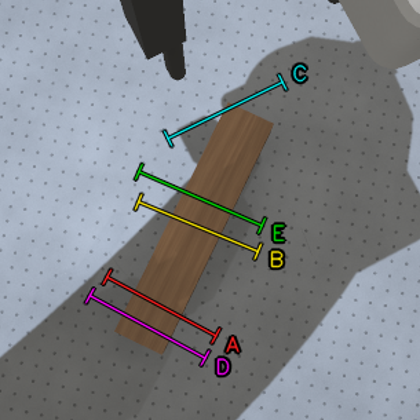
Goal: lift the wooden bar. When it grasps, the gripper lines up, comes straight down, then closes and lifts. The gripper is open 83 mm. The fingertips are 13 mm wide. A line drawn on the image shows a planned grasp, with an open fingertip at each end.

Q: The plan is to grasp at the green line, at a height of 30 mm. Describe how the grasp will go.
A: The fingers miss it, and close on air.
